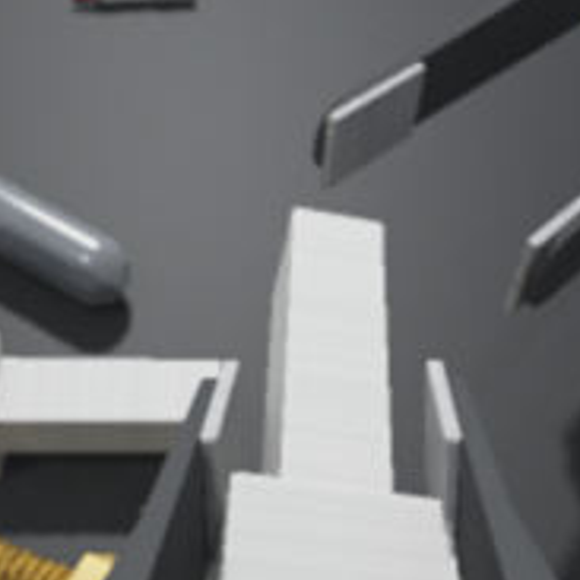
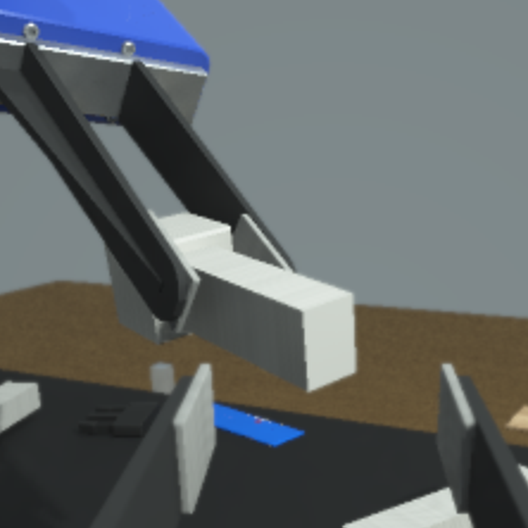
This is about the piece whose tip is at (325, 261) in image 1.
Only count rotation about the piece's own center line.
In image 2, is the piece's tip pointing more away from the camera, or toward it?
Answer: Toward

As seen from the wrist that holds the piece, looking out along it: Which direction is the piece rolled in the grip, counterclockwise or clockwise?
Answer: Clockwise

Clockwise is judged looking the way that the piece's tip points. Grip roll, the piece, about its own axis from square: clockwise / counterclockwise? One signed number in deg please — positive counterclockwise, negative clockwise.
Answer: -13

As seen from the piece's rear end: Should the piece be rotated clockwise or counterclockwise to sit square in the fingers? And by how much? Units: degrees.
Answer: 13 degrees counterclockwise

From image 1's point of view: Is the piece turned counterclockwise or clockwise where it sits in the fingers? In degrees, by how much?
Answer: 13 degrees clockwise

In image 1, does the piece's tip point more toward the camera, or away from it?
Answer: Away
